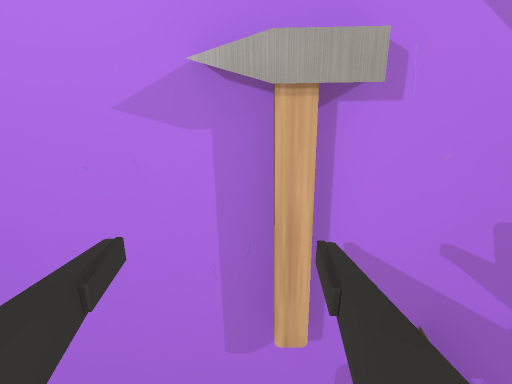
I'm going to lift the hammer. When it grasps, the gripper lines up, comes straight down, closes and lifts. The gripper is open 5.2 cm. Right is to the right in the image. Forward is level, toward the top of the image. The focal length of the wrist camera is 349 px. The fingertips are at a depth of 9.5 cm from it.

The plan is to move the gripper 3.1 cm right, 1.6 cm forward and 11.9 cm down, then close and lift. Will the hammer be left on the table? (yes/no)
no

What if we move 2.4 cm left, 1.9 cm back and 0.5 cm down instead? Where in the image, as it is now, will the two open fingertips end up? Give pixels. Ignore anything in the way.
(63, 294) and (232, 297)

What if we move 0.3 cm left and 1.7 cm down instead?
(135, 221) and (299, 224)

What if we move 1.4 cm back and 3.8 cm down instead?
(165, 231) and (299, 233)
